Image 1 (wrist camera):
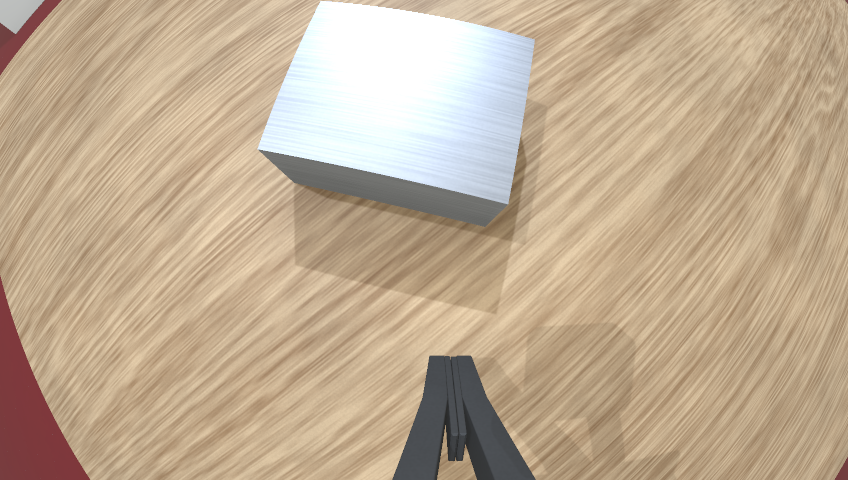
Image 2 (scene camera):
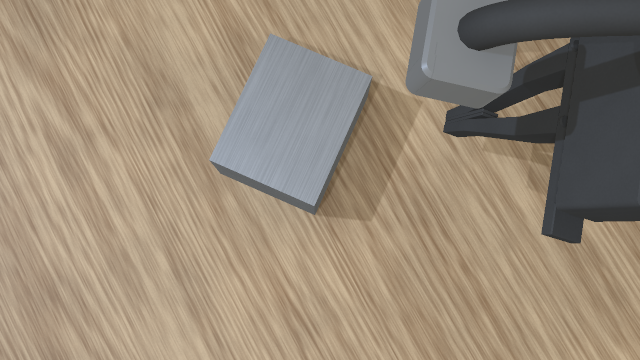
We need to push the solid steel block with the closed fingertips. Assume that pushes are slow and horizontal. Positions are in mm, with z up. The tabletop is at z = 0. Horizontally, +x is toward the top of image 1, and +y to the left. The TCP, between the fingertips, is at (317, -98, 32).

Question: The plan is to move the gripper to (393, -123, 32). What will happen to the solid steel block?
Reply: It slides, and turns counterclockwise by about 30° (seen from above).
